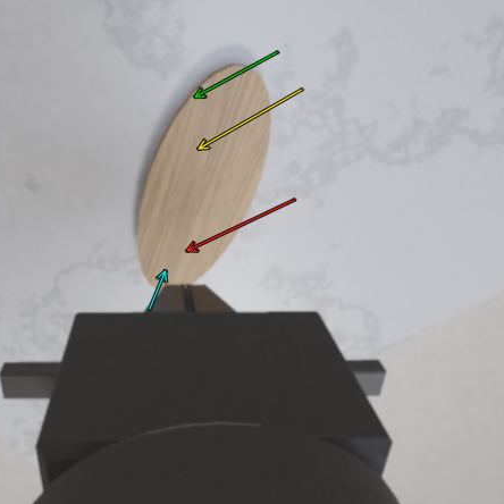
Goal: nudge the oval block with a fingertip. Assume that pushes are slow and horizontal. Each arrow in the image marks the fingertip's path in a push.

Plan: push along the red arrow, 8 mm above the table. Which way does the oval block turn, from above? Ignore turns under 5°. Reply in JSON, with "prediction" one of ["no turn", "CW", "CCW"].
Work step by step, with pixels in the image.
The push goes from (294, 199) to (187, 250).
In the image, it goes mostly left.
The center of mass is at (199, 188).
The push's line passes below the center of mass.
Pushing left, below the center of mass, turns it clockwise.
Answer: {"prediction": "CW"}
